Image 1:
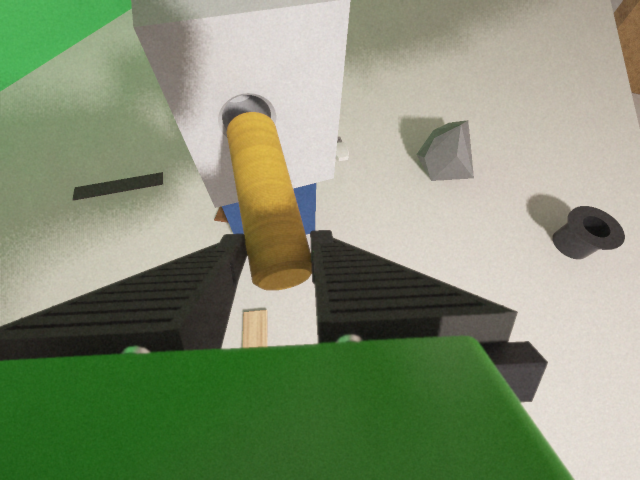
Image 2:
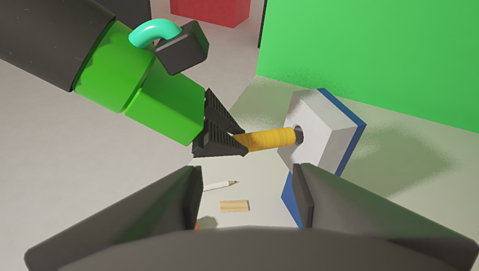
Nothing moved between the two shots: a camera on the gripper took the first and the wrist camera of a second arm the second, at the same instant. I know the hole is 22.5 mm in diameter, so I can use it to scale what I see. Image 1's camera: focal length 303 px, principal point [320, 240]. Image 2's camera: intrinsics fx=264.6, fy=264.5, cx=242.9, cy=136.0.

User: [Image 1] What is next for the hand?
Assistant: Swing the held workpiece's rear end 5 degrees to the right and 3 degrees toward the viewer, pivoting on its leading end. Then push it straight in.
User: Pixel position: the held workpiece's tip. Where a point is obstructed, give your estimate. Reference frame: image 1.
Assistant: [251, 129]
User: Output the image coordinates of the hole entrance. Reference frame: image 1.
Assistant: [248, 120]
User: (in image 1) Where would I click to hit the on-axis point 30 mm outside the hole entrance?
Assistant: [264, 166]
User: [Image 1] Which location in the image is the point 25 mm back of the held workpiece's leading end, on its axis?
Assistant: [260, 172]
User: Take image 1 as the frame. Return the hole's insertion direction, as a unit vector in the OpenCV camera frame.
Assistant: [-0.33, -0.81, 0.48]
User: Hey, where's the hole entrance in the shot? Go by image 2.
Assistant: [297, 135]
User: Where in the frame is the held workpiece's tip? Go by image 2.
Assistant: [292, 135]
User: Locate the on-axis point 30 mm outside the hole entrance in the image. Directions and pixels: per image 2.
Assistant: [274, 138]
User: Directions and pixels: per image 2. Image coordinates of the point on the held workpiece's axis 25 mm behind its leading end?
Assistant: [272, 138]
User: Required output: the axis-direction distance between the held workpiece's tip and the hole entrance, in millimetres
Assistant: 6.9 mm
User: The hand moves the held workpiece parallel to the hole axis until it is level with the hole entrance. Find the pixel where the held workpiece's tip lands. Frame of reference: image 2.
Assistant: [297, 134]
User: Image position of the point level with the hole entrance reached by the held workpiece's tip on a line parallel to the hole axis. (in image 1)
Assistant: [248, 120]
